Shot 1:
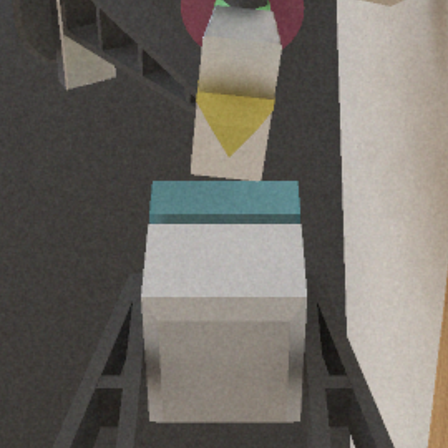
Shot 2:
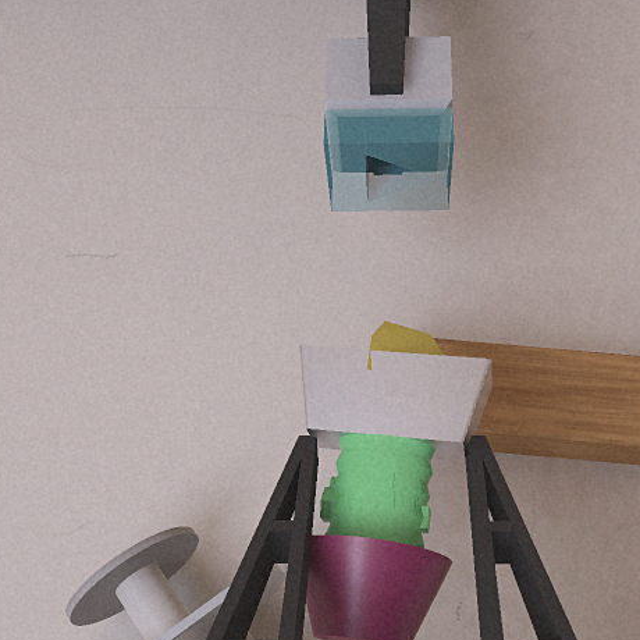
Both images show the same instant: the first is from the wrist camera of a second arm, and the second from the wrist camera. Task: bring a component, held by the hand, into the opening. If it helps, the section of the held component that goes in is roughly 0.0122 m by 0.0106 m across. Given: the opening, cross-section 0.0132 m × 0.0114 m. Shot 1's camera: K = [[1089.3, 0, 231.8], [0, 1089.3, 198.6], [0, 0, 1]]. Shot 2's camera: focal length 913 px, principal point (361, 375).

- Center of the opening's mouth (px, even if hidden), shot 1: (225, 243)
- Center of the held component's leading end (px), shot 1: (231, 137)
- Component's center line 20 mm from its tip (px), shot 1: (238, 59)
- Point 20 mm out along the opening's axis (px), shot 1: (226, 157)
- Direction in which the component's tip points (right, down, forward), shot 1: [-0.05, 0.70, -0.71]
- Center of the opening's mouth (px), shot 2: (389, 178)
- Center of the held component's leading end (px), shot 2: (402, 332)
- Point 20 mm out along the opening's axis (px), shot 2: (389, 282)
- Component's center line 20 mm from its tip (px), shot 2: (385, 454)
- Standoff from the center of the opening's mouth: 28 mm
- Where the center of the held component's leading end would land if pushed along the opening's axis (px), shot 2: (401, 181)
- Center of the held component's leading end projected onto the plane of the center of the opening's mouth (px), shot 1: (231, 254)
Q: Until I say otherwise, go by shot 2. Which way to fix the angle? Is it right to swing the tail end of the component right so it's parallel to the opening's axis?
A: Yes
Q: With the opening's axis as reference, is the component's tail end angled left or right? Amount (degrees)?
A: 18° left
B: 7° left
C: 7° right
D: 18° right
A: B
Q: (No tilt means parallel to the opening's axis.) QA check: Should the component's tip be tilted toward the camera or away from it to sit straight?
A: The tip should be tilted 3° away from the camera.
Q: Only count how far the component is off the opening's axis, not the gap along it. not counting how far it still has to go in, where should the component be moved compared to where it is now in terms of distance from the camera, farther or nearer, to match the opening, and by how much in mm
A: nearer, 1 mm
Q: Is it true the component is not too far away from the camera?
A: No
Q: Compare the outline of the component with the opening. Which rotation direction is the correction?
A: Clockwise
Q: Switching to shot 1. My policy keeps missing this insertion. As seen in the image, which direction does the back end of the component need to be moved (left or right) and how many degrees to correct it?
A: Left, 3 degrees
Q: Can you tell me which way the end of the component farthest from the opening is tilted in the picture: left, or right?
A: Right
